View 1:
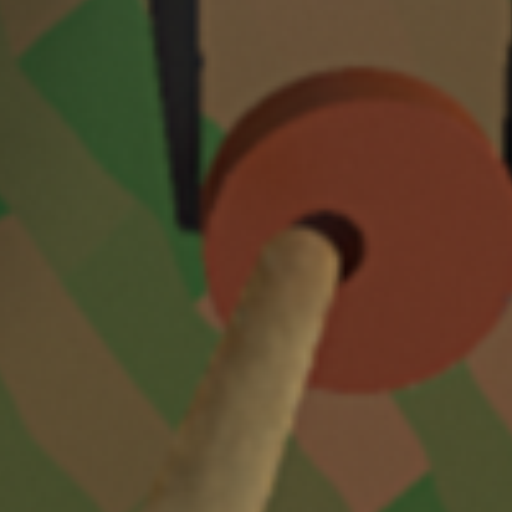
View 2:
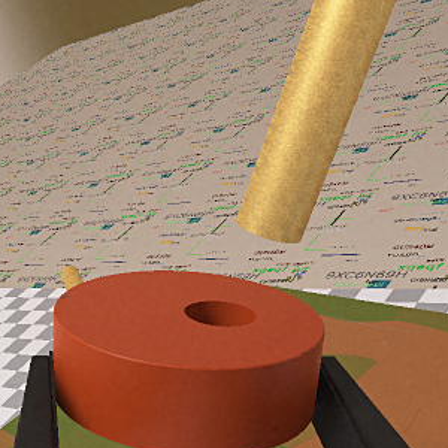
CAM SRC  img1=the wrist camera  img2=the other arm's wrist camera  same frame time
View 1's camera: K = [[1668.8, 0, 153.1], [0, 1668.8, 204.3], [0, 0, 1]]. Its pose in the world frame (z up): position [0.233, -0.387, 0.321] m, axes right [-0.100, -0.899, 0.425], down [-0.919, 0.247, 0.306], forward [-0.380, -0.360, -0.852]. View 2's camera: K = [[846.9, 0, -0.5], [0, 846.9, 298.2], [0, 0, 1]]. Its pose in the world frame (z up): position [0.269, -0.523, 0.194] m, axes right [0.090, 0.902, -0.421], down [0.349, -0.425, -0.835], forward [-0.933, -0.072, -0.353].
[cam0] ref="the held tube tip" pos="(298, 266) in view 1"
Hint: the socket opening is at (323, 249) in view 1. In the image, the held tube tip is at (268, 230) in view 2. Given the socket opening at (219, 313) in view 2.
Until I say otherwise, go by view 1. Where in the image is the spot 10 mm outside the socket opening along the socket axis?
(330, 277)
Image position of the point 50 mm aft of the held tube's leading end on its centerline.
(239, 418)
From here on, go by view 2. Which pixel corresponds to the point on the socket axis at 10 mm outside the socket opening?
(224, 261)
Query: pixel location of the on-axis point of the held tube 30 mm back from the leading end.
(334, 53)
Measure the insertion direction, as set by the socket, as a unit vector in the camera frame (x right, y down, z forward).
[0.01, 0.94, 0.35]
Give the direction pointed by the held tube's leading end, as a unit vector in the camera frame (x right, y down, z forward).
[-0.22, 0.89, 0.41]
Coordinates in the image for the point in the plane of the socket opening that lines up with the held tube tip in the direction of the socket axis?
(257, 324)
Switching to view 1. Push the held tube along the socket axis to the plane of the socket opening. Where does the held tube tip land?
(287, 218)
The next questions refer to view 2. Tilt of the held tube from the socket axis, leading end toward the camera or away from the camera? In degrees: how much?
0 degrees
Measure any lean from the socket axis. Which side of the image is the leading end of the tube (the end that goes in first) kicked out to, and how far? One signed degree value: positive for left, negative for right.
14°
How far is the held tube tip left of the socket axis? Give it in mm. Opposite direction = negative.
-6.7
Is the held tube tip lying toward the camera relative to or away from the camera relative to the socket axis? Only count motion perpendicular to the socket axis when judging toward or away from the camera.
Toward
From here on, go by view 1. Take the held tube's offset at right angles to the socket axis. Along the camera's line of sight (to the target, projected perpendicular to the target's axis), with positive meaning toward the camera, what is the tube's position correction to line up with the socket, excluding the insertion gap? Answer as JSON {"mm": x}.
{"mm": -6.4}
